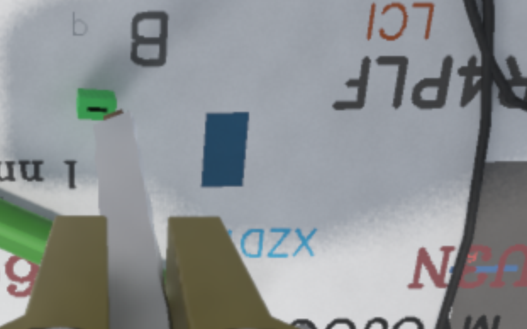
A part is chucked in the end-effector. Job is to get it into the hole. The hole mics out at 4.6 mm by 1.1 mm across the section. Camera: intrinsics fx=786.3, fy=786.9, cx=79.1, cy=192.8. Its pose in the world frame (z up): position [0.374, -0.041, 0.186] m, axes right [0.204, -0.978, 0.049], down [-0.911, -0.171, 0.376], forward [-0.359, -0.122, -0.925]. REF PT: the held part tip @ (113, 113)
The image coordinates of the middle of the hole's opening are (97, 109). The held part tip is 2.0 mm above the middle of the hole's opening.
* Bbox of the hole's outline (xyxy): [86, 106, 107, 112]
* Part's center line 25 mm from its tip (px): (120, 166)
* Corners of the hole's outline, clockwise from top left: (87, 106), (107, 107), (107, 112), (86, 111)
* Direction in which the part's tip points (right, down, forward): [-0.01, -0.48, 0.88]
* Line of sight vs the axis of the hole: 17 degrees
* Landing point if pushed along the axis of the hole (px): (112, 111)

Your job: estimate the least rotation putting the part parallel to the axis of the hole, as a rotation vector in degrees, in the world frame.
[1, 7, 0]

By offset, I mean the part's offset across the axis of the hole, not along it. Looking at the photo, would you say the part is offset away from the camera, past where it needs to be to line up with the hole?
Yes

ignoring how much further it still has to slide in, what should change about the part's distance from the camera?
make it closer

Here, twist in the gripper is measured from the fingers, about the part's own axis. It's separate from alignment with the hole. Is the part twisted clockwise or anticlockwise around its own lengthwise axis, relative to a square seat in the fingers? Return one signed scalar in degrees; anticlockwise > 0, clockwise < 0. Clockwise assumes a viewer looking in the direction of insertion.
+21

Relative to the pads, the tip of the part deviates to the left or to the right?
Left

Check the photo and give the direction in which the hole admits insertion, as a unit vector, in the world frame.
[0.00, 0.00, -1.00]

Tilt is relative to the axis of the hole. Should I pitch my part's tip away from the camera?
Yes.

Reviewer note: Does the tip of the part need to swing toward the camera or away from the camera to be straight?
The tip needs to swing 6° away from the camera.

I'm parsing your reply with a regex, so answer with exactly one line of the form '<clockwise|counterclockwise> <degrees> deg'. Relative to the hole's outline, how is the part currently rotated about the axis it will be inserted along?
counterclockwise 27 deg

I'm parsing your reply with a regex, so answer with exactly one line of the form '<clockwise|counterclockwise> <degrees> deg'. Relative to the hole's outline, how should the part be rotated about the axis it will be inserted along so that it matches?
clockwise 27 deg

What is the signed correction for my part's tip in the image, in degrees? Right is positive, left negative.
-4°

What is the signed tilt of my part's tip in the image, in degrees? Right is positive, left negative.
4°
